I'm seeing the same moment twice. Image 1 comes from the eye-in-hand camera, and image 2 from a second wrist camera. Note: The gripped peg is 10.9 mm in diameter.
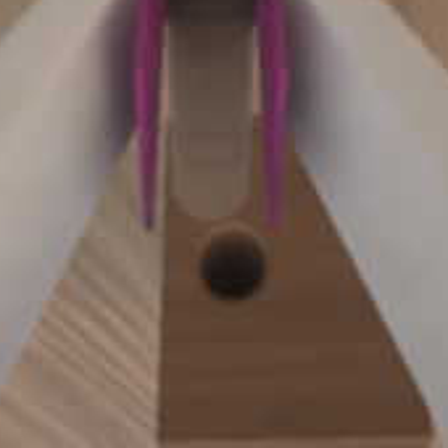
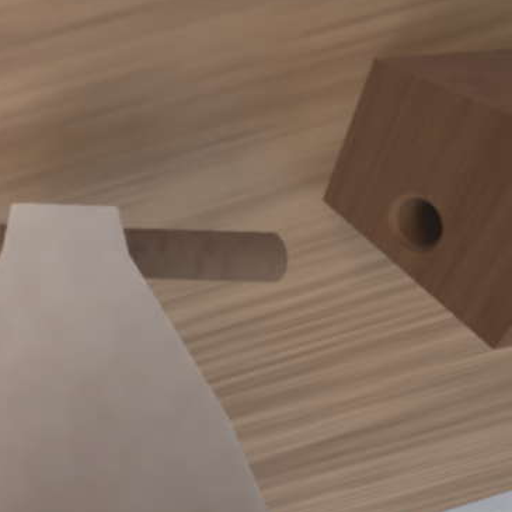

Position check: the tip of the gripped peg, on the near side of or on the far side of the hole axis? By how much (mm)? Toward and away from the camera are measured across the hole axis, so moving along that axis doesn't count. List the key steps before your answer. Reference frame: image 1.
Image 1: tip at (210, 187), hole at (232, 261)
Image 2: tip at (276, 257), hole at (414, 222)
Let g be the gap along the axis, d the offset away from image 1's camera, and s the offset to the right in image 1
s ≈ -2.3 mm
In image 1 it looks 9.6 mm out along the axis: 0.34 g + 0.94 d + 0.02 s = 9.6
In image 2 it looks 25.1 mm out along the axis: 0.71 g + 0.55 d - 0.44 s = 25.1
Solving: g = 36.1 mm, d = -2.8 mm
Answer: near side, 2.8 mm
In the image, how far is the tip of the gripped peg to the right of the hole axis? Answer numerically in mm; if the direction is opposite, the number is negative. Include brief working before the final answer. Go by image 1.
Tip at (210, 187), hole at (232, 261)
Gap along the axis ≈ 35.8 mm
Pushed straight in, it lands at (221, 279)
Its miss has a component of 13.3 px left
Scale that way ≈ 5.78 px/mm
Offset = 13.3 / 5.78 = 2.3 mm
Answer: -2.3
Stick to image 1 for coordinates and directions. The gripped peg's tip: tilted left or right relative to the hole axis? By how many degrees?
left, 4°
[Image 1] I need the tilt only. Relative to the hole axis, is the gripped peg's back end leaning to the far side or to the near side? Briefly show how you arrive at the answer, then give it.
Tip at (210, 187)
30 mm back along its center line: (210, 41)
If it were straight, that would be at (198, 77)
The difference has a component of 36.7 px to the far side
At about 7.23 px/mm, that's 36.7 / 7.23 = 5.1 mm
Its back end leans asin(5.1 / 30) = 10° that way, so its tip points to the near side
Answer: far side
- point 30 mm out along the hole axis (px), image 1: (226, 185)
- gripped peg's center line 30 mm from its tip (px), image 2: (138, 253)
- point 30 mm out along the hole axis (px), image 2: (295, 238)
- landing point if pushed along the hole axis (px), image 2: (420, 237)
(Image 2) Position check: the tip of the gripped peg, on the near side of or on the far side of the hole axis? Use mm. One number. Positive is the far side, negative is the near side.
-0.6
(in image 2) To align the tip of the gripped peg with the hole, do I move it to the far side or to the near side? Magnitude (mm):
far side, 0.6 mm
